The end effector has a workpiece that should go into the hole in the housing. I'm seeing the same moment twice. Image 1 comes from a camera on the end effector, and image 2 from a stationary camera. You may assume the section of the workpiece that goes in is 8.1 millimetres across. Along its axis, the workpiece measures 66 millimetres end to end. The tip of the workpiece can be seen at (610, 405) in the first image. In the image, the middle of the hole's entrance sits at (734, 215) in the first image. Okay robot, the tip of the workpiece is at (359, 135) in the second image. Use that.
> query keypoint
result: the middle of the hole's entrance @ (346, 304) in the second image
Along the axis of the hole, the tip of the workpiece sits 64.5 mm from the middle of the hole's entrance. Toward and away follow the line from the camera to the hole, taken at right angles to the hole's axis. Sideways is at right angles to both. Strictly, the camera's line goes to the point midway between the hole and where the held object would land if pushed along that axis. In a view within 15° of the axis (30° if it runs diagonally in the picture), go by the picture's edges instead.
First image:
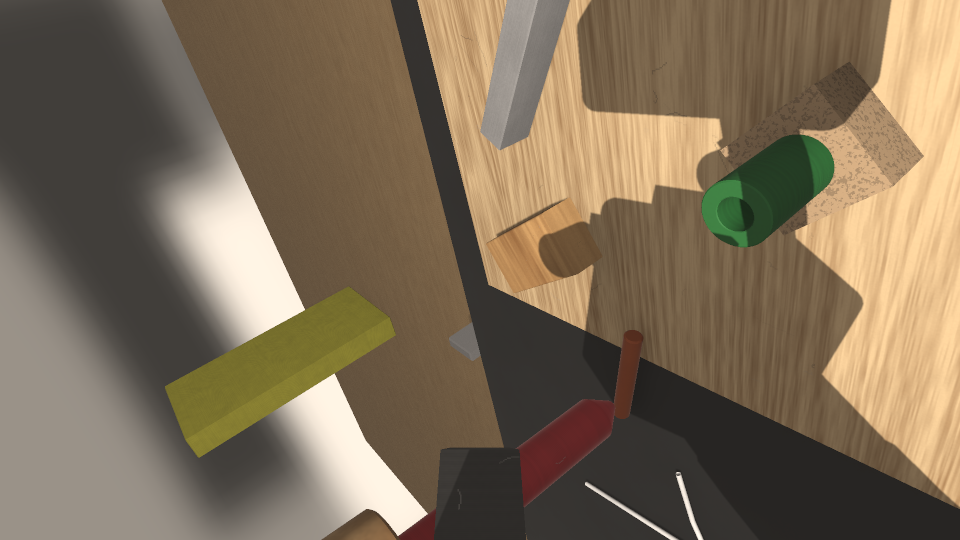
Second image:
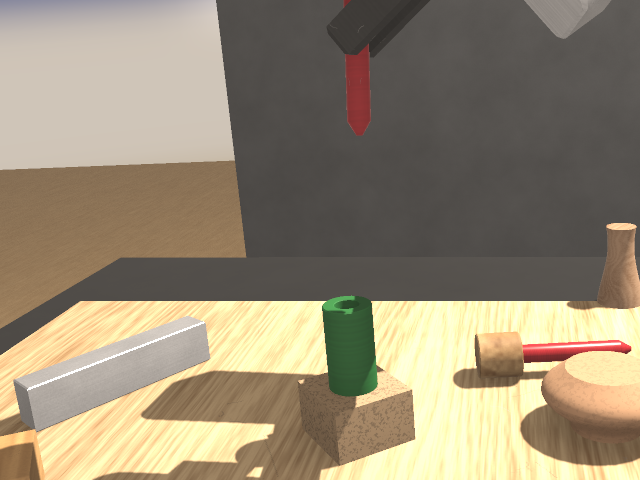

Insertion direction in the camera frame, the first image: [0.76, -0.46, 0.46]
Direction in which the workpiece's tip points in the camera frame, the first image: [0.77, -0.36, 0.53]
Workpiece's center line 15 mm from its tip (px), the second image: (358, 90)
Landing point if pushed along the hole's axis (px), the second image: (372, 312)
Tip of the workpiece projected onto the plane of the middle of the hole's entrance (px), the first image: (778, 255)
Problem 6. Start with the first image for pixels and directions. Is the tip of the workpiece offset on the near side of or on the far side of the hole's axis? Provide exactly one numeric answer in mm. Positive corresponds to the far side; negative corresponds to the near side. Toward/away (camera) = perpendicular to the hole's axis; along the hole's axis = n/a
-0.2
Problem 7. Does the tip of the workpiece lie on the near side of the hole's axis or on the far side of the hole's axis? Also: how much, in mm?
0.2 mm to the near side
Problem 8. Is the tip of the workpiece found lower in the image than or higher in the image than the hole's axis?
Lower
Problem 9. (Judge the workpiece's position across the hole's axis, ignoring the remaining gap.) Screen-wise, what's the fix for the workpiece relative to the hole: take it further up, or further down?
Take it further up on the screen.
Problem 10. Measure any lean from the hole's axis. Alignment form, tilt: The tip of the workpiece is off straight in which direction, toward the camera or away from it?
The tip is off straight by 6° away from the camera.
